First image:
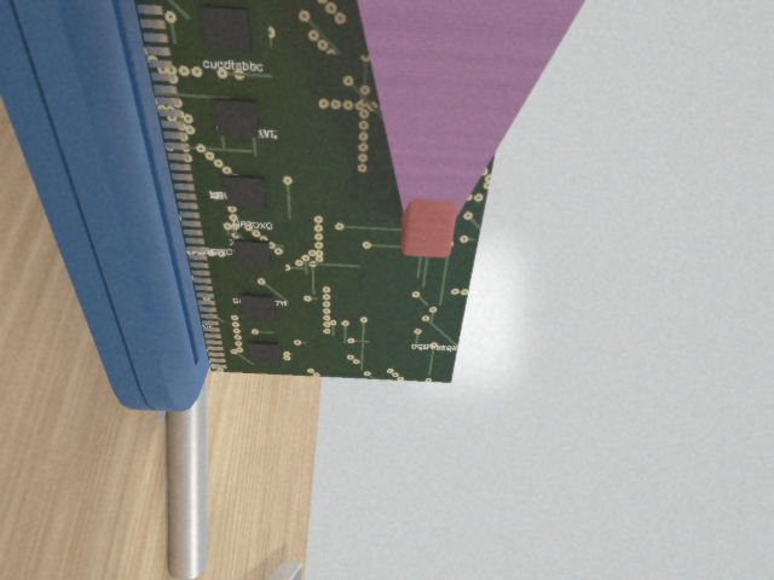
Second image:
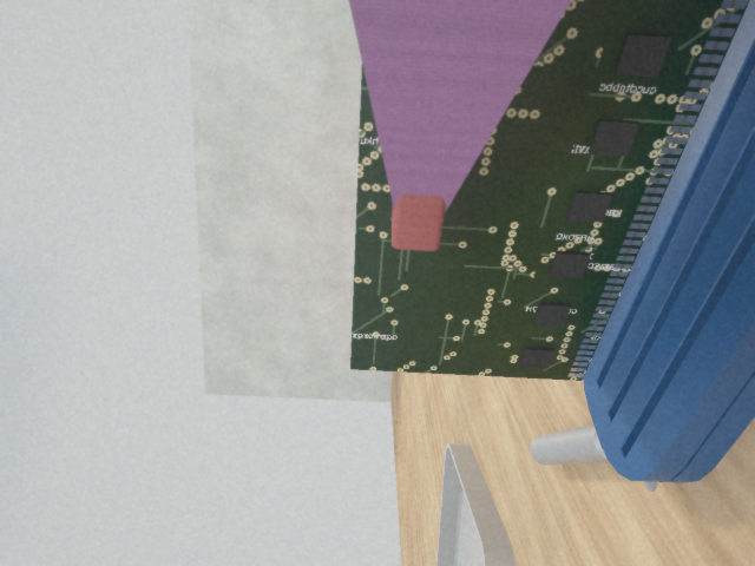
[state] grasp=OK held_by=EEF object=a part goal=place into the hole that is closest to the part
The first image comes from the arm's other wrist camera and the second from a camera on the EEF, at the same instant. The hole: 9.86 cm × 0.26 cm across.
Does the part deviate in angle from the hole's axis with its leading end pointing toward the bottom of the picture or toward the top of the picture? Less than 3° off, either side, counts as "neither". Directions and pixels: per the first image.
neither
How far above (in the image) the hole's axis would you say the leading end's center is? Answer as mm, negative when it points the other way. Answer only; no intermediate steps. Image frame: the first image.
-1.0
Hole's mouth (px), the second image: (676, 216)
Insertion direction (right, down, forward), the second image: [1.00, 0.05, 0.03]
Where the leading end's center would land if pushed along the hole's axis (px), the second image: (673, 213)
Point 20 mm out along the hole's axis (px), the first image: (265, 188)
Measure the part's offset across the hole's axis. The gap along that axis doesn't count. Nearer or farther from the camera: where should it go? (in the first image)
farther
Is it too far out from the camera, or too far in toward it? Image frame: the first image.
Too far in toward the camera, 1.3 mm.
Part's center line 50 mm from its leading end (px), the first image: (446, 204)
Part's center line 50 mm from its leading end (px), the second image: (394, 197)
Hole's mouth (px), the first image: (157, 182)
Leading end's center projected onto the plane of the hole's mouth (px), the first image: (154, 188)
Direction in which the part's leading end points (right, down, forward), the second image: [1.00, 0.05, 0.02]
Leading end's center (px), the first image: (174, 189)
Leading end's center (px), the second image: (654, 212)
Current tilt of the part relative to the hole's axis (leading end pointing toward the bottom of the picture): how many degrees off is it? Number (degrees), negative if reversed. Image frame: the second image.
0
